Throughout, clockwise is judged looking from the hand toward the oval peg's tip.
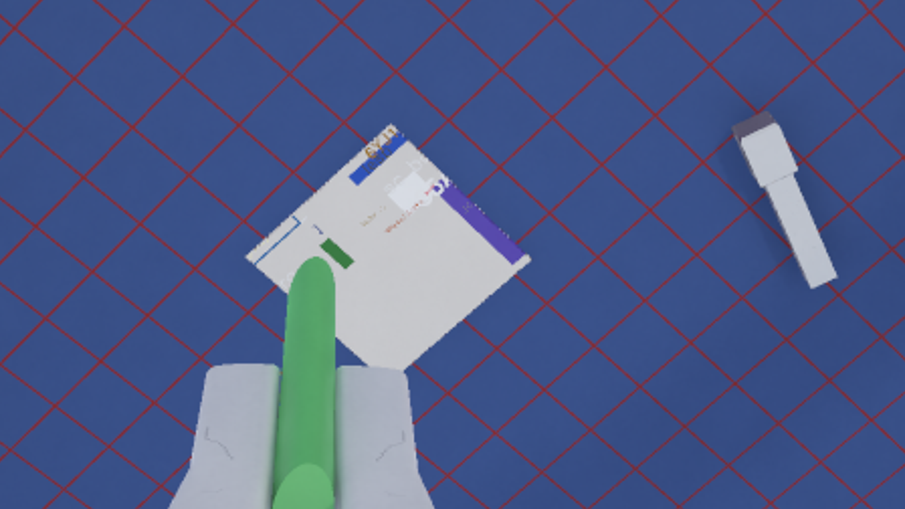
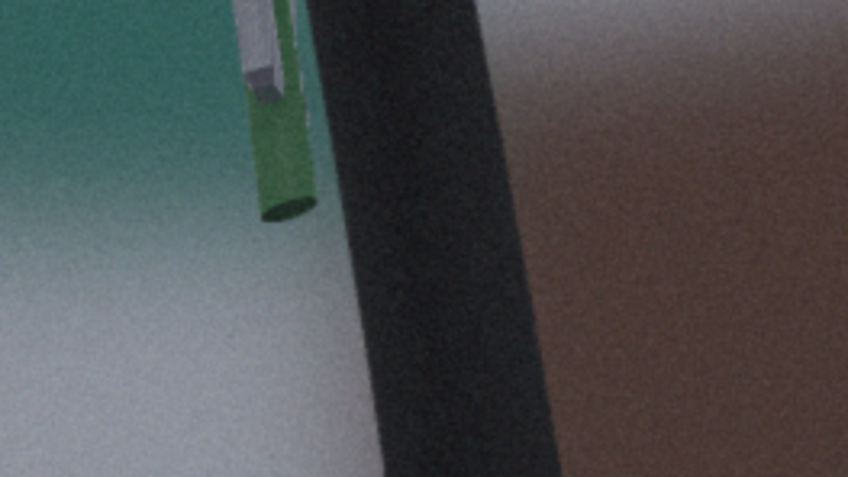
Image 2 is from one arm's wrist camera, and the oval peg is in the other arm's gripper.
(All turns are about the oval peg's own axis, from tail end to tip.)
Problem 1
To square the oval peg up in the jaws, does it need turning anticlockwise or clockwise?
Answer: Anticlockwise
